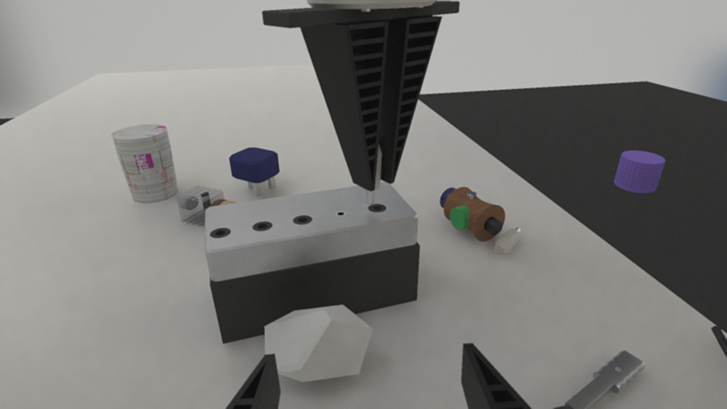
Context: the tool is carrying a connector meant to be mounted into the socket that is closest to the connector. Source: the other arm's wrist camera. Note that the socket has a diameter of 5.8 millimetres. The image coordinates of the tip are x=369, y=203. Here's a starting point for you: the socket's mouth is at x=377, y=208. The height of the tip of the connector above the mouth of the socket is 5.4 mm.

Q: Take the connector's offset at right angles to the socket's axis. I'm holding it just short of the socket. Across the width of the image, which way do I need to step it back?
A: To the right.
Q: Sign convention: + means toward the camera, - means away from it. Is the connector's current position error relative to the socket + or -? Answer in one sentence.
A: The error is +.
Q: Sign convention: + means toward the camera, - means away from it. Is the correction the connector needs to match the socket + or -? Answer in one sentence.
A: The correction is -.
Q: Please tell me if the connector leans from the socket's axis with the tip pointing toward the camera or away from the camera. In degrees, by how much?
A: Unclear from this view: probably between 14° toward and 16° away. A closer look or another angle would help.
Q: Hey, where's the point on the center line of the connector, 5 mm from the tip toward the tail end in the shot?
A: x=370, y=195
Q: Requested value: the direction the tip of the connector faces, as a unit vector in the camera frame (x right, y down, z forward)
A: [-0.03, 0.90, 0.43]
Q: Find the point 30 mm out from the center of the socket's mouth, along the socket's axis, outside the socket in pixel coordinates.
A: x=377, y=163
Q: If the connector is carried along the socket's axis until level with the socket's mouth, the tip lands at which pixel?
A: x=369, y=211
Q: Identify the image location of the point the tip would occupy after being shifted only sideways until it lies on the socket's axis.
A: x=377, y=200
